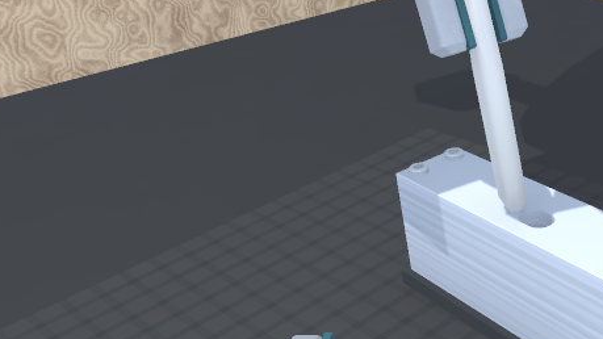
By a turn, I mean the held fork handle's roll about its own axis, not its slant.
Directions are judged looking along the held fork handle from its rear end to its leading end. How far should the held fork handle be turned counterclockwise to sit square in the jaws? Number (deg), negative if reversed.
3.0
